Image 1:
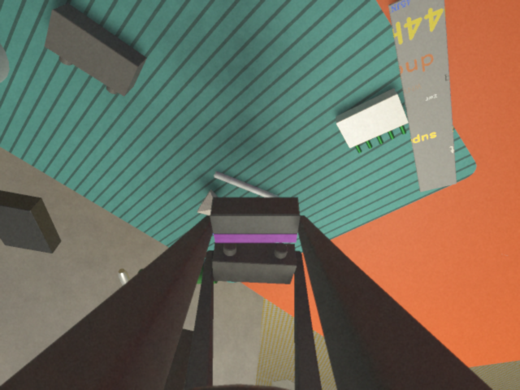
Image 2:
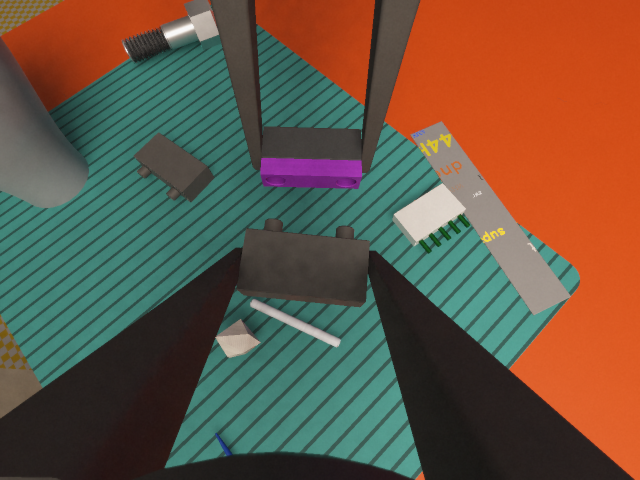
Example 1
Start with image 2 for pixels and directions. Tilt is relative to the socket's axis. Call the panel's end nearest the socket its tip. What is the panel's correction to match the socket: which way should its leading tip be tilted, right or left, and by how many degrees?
Left, 5 degrees
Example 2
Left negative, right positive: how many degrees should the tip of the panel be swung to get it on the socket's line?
-5°
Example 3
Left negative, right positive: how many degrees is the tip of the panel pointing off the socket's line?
5°
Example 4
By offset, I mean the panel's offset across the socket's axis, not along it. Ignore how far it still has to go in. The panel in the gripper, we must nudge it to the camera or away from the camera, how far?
To the camera, 3.4 mm.
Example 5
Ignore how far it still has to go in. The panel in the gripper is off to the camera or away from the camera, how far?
Away from the camera, 3.4 mm.
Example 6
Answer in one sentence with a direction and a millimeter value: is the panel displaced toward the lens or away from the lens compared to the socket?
It is displaced 3.4 mm away from the lens.
